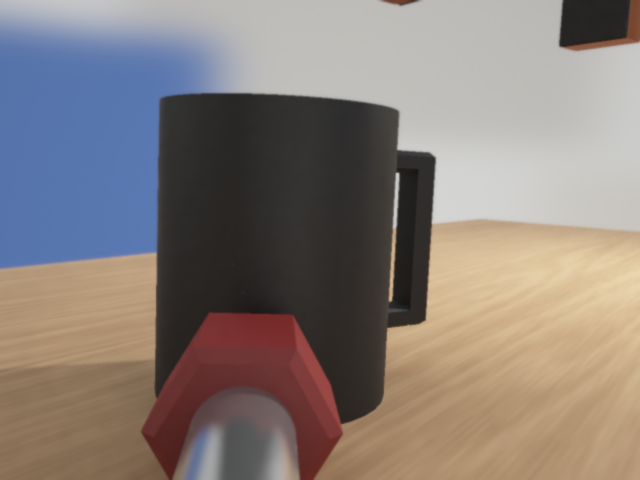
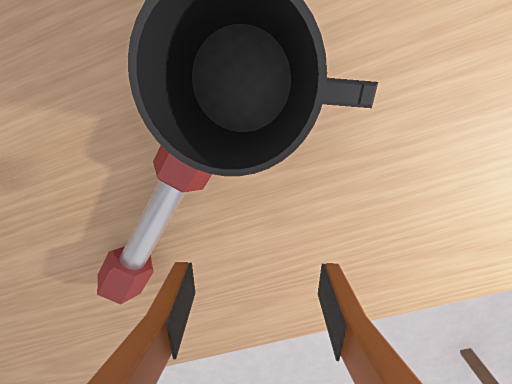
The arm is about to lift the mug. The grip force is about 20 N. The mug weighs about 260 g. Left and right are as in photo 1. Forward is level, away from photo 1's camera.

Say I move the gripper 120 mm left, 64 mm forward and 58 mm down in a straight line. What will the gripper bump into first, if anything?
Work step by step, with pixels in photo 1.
Path of the gripper's tip: (520, 22) to (120, 214)
Height above the table: 119 mm to 62 mm
After 55 mm, a finger hits the mug at (393, 109).
Answer: The mug
